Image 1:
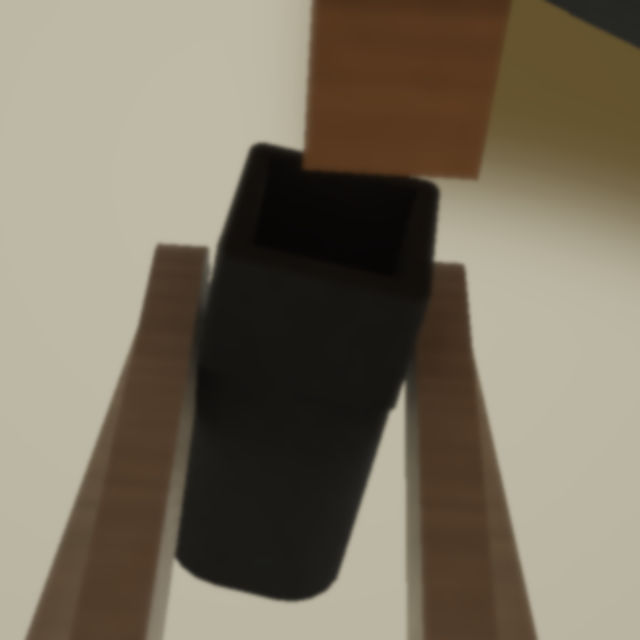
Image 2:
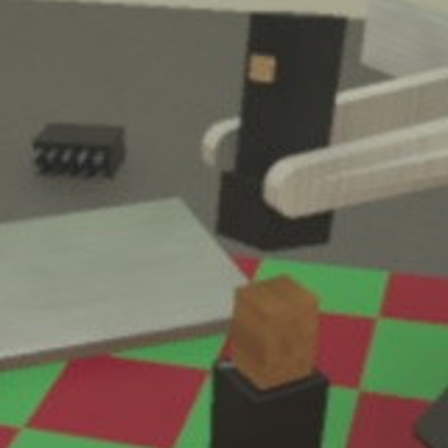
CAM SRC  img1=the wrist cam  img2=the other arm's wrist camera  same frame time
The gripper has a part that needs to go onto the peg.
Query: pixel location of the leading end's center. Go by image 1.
[335, 214]

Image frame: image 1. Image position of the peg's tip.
[390, 118]

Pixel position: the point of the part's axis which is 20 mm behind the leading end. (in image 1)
[293, 385]

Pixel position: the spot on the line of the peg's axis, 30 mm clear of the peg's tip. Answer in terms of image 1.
[361, 362]

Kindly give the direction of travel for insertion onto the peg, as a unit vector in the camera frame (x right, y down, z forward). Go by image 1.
[0.02, -0.73, -0.68]

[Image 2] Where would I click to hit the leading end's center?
[271, 238]

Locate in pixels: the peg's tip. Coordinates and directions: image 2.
[276, 292]

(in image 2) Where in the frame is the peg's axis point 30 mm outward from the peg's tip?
[288, 149]

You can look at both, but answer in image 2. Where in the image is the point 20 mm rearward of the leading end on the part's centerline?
[283, 135]

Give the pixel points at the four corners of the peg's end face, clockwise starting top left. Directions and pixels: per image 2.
[234, 287], [285, 273], [320, 298], [266, 313]

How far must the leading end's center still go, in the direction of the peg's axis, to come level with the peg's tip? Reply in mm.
10.6 mm

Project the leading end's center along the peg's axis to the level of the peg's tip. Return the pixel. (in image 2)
[267, 285]

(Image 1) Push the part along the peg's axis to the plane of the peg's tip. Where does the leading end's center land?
[343, 116]

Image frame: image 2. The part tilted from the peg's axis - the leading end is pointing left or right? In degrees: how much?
3° left

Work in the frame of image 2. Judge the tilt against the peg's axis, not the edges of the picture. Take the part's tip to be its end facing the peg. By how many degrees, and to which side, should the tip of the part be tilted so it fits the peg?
3° to the right

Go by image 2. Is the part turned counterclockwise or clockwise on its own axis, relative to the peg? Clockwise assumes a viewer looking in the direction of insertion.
counterclockwise

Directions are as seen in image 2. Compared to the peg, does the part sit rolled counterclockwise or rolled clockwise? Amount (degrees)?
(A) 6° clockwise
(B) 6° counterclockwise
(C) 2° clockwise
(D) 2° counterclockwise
B

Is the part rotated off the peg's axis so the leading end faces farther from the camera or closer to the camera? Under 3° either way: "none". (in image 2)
closer

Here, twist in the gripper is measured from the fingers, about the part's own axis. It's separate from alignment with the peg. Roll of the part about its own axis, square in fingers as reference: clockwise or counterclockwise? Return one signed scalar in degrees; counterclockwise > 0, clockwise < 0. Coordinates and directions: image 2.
+6

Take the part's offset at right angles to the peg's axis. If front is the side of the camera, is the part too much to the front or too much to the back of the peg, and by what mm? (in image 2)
Too much to the back, 3.0 mm.

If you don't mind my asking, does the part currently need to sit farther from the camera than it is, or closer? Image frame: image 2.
closer
